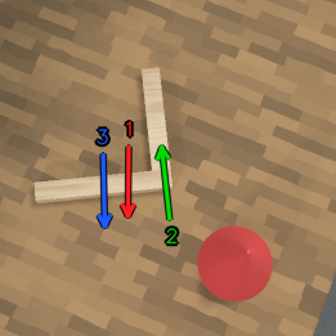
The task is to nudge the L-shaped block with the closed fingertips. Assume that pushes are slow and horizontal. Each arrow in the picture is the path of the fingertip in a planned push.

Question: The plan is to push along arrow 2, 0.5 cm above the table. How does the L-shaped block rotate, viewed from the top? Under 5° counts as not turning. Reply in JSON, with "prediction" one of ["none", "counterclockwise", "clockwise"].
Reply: {"prediction": "counterclockwise"}
